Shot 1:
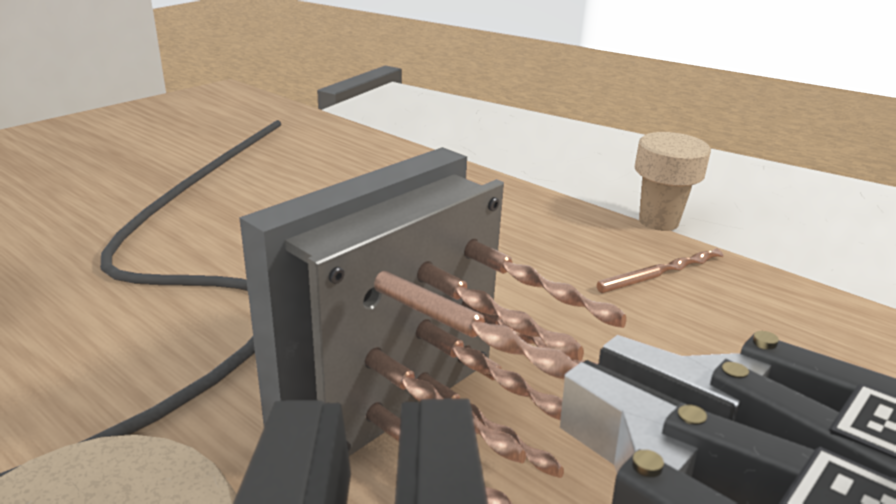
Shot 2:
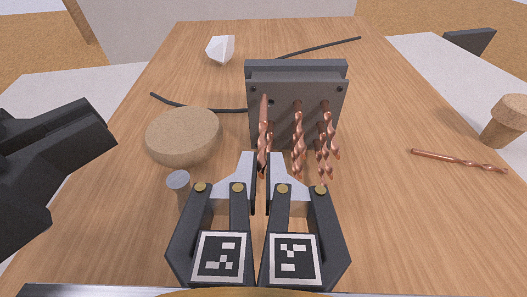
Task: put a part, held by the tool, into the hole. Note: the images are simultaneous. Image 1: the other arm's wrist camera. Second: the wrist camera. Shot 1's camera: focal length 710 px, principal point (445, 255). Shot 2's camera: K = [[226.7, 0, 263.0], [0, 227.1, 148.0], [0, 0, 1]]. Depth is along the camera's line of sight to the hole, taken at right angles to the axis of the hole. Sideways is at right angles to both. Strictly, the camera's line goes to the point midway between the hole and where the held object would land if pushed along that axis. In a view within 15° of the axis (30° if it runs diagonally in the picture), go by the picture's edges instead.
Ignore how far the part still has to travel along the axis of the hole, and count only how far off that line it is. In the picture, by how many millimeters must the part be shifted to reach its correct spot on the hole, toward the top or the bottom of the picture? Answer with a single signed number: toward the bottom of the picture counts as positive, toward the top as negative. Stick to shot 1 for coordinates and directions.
+5 mm
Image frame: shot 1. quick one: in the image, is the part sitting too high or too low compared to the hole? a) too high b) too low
a
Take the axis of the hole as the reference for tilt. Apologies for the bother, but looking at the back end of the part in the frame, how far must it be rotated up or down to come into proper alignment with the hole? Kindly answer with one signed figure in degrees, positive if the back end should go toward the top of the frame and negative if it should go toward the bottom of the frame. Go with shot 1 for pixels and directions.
-3°
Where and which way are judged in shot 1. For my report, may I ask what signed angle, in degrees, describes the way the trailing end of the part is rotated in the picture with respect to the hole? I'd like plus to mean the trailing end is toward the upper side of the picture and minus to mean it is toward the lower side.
+3°
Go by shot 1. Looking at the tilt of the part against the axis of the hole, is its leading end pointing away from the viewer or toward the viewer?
Away
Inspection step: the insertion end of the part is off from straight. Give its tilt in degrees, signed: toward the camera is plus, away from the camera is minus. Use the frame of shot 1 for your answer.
-2°
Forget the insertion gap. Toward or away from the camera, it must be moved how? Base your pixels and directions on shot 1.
Away from the camera
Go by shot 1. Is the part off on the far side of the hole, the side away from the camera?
No
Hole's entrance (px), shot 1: (372, 298)
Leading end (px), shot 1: (381, 280)
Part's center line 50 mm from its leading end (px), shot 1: (543, 357)
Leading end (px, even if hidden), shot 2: (264, 96)
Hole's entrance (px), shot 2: (270, 102)
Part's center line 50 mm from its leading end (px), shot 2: (262, 145)
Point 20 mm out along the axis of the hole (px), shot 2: (270, 120)
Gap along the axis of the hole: 8 mm
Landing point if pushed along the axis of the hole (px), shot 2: (264, 90)
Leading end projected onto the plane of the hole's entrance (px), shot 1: (360, 268)
